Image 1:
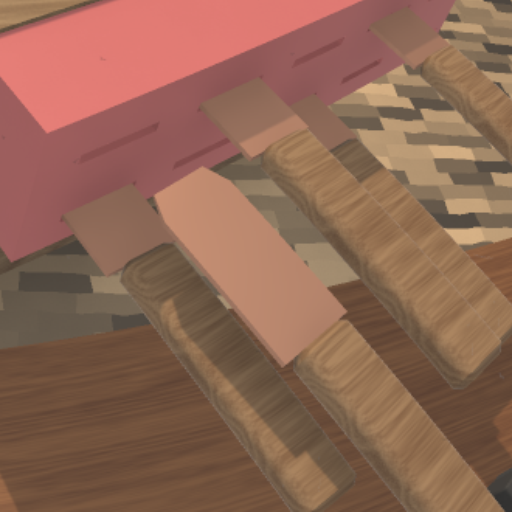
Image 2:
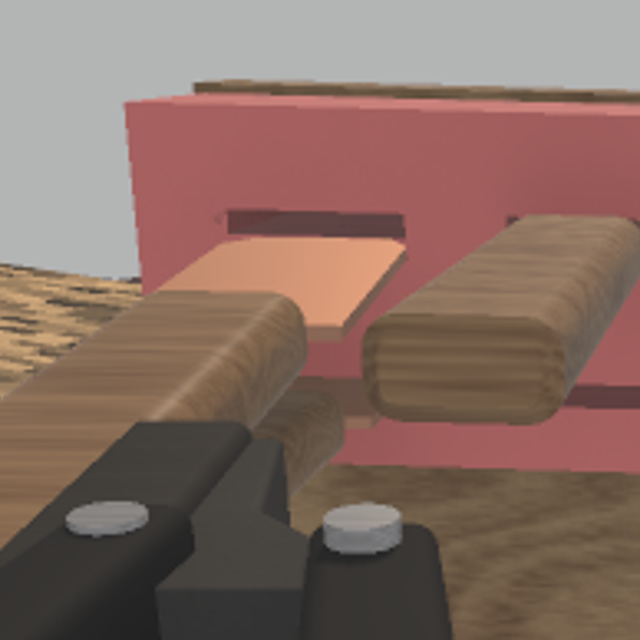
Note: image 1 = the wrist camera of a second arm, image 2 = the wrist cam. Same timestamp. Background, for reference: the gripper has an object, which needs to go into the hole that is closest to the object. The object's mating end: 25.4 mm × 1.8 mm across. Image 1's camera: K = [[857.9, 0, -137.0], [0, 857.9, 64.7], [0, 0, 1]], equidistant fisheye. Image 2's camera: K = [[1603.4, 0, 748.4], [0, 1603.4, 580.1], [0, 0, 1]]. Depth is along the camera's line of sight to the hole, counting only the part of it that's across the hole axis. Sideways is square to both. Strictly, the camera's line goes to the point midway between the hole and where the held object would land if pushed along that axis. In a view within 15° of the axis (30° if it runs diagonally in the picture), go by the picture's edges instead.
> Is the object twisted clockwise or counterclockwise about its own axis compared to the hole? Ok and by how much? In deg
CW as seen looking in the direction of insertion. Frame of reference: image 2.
0 degrees

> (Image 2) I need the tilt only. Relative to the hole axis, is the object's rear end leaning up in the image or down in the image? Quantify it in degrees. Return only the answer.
Down, 5 degrees

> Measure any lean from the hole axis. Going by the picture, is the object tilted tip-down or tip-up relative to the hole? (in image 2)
tip-up

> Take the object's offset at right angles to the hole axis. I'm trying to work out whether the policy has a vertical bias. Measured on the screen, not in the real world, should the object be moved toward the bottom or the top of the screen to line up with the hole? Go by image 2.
Top

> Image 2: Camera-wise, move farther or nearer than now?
Farther

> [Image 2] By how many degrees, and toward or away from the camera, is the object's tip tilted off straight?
2 degrees, away from the camera.

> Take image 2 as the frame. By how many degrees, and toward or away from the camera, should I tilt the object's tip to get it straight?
2 degrees, toward the camera.
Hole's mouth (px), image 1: [120, 142]
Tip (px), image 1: [178, 181]
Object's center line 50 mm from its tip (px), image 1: [303, 324]
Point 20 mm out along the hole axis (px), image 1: [165, 195]
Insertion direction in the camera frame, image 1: [-0.43, -0.63, 0.64]
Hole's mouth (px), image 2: [316, 223]
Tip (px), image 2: [325, 241]
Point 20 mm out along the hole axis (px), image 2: [276, 240]
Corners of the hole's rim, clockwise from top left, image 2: [226, 208], [404, 213], [405, 239], [228, 234]
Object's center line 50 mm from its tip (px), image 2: [237, 321]
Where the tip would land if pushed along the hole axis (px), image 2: [357, 226]
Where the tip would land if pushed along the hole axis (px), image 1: [138, 135]

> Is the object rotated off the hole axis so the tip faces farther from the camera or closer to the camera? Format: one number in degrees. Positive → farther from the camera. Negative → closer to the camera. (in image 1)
-5
